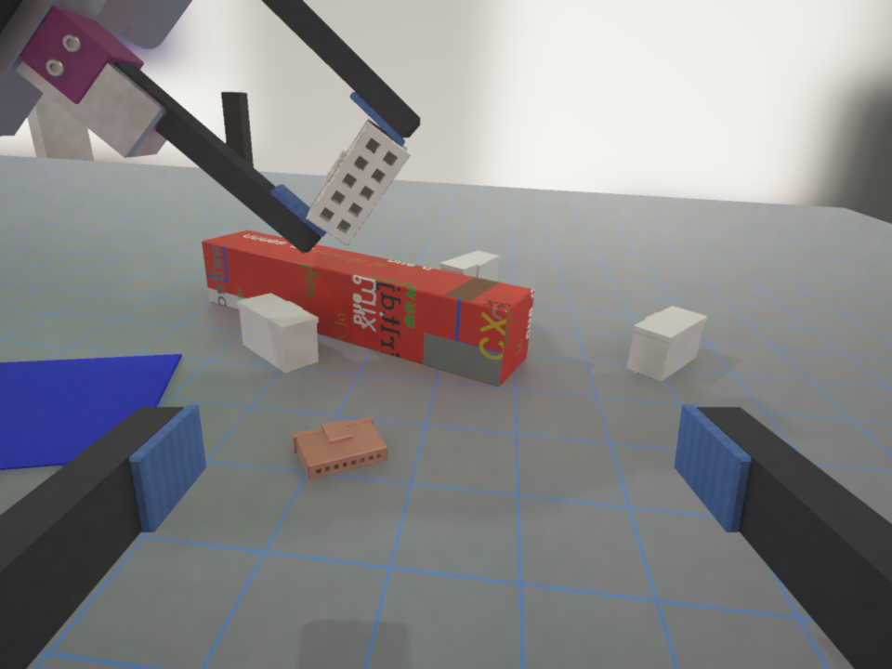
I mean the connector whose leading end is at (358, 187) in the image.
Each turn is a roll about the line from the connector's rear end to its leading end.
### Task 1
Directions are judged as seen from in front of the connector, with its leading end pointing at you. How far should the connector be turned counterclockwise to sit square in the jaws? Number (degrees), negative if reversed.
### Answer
-6.7

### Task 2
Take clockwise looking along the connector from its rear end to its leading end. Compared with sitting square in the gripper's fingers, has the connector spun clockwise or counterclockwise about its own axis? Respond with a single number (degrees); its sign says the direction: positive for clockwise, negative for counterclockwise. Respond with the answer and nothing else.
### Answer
+6.7

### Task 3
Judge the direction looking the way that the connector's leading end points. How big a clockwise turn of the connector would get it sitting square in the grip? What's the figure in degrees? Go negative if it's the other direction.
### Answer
-6.7
